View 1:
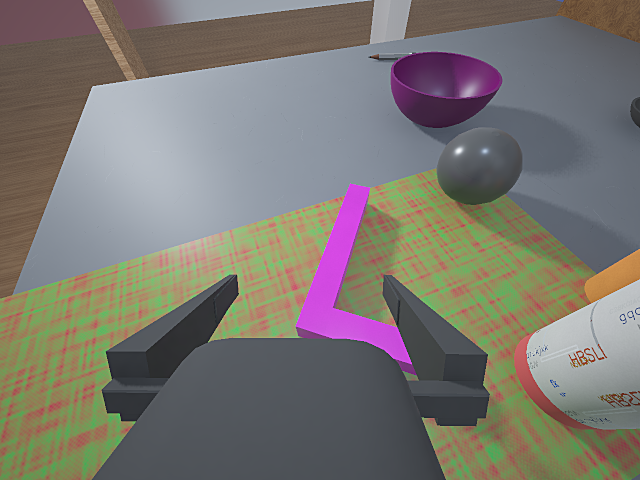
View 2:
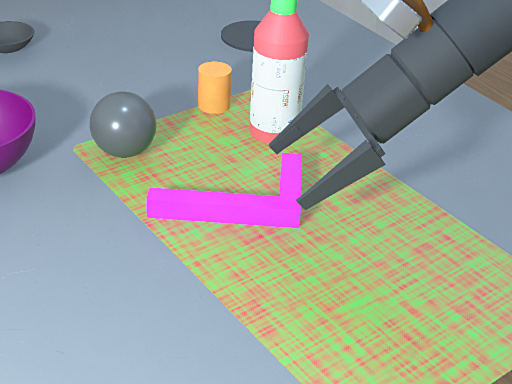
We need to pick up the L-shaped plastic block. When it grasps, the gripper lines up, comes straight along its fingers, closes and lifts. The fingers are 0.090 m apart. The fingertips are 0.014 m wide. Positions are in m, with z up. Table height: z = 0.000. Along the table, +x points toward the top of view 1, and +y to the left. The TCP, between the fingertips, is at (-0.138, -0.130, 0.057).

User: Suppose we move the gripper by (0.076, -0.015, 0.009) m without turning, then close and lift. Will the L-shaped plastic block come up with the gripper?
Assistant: No.

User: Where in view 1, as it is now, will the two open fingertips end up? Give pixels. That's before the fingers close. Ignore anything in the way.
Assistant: (273, 188) and (391, 187)

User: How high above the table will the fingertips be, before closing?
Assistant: 0.066 m
